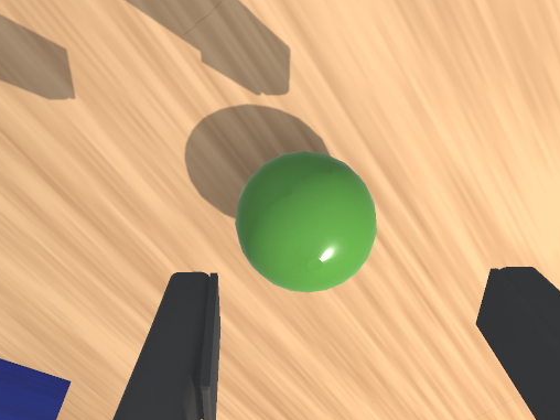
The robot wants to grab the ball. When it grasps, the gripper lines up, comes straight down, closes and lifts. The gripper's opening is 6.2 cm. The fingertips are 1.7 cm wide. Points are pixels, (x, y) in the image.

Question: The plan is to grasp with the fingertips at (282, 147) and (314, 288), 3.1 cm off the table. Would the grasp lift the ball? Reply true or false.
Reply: true
